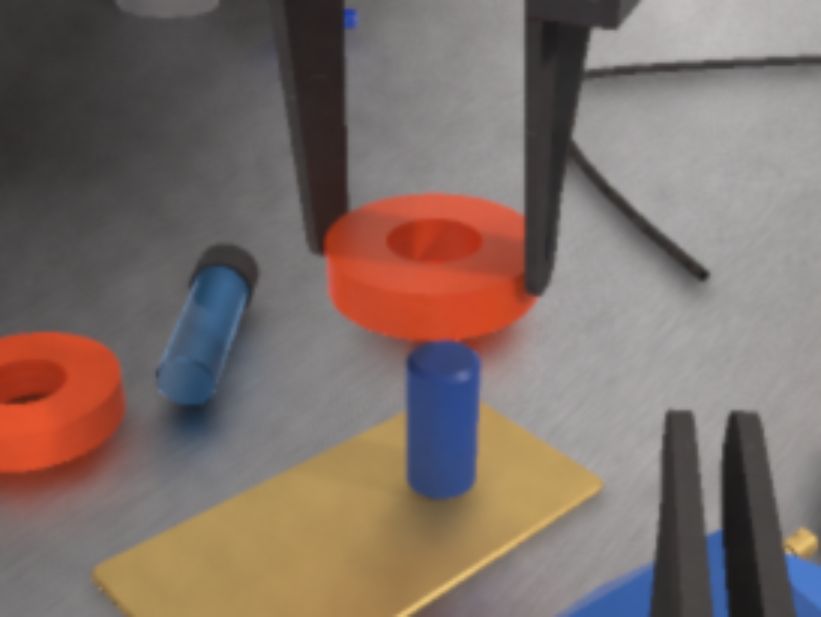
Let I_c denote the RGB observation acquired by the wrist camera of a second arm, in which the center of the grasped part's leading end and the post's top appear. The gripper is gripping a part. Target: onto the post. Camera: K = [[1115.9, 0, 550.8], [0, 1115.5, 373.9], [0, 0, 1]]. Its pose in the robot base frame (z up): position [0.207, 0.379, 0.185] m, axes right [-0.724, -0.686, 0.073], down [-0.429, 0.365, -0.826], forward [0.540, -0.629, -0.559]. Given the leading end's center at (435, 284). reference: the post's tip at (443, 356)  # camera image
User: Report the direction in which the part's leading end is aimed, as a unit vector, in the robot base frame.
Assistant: [-0.02, -0.02, -1.00]

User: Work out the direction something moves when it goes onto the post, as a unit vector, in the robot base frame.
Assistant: [0.00, 0.00, -1.00]

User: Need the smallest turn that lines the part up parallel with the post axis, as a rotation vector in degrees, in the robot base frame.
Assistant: [1, -1, 0]

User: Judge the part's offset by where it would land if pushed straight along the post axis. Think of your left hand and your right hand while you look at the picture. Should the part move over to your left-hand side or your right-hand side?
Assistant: It should move over to the right-hand side.

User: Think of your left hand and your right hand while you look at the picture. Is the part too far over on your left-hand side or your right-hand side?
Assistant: It's too far over on the left-hand side.

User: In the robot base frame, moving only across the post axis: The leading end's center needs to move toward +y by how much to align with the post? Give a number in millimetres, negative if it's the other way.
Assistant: -1.2

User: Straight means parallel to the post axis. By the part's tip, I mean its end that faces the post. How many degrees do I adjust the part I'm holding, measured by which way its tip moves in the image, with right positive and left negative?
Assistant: -2°

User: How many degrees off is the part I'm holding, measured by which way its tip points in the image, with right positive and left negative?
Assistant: 2°
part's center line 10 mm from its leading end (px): (434, 245)
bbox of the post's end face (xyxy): [412, 340, 475, 374]
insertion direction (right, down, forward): [-0.07, 0.83, 0.56]
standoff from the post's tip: 19.0 mm
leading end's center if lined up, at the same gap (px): (445, 286)
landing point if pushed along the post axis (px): (434, 355)
